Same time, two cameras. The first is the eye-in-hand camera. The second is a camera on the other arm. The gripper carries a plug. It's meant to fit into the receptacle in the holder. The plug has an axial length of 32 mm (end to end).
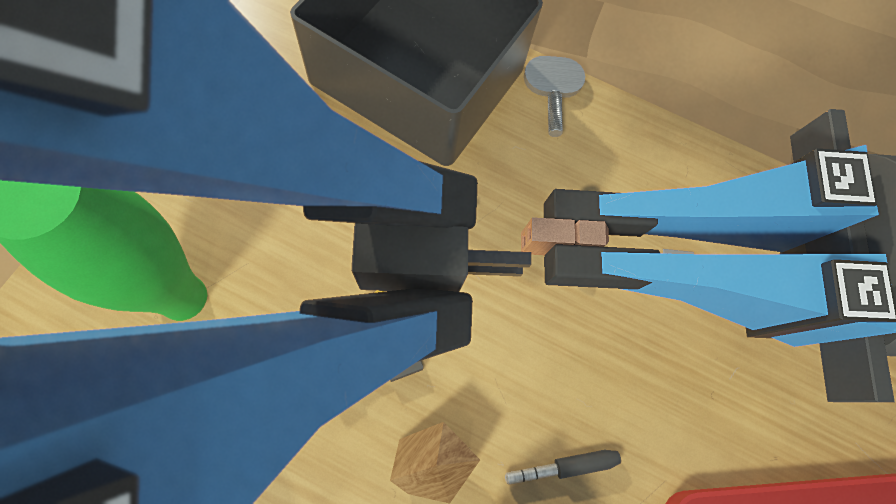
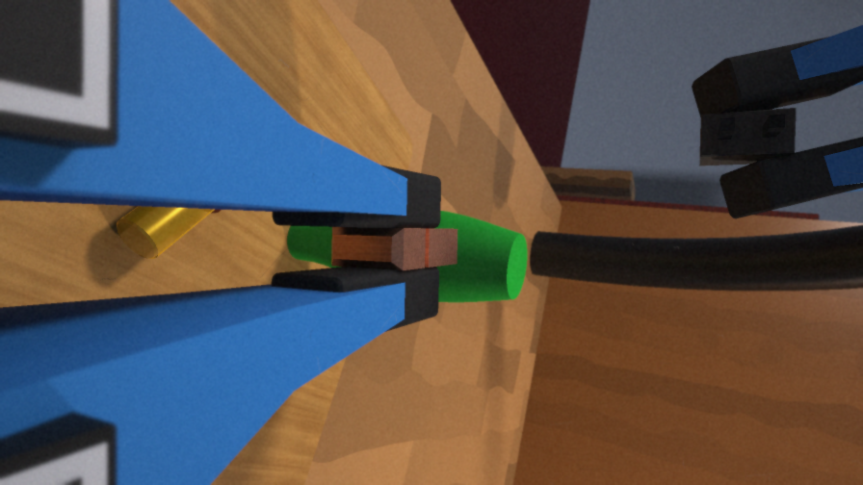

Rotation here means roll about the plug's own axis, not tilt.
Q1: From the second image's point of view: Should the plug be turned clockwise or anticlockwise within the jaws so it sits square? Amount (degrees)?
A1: 16° anticlockwise
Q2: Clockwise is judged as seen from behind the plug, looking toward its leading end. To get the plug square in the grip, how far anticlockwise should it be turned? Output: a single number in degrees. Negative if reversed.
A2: -16
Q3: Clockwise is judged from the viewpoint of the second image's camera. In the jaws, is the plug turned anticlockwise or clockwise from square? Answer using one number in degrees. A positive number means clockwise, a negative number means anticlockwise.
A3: 16
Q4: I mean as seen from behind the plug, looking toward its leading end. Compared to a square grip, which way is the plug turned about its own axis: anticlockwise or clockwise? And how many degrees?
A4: 16° anticlockwise
